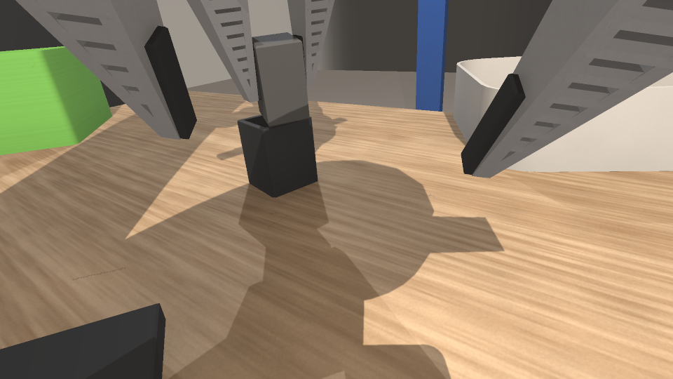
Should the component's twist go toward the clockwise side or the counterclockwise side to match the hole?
counterclockwise
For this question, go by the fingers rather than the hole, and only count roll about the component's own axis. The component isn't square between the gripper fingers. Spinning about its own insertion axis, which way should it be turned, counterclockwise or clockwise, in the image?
counterclockwise
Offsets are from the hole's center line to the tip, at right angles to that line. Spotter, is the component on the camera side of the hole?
Yes
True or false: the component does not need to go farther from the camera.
False
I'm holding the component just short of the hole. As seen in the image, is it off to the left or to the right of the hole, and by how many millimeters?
To the right, 5 mm
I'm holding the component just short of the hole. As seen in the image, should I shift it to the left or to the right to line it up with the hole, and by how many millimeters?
To the left, 5 mm
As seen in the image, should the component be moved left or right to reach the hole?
Left
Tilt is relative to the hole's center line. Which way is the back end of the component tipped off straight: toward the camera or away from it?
The back end is tipped toward the camera.
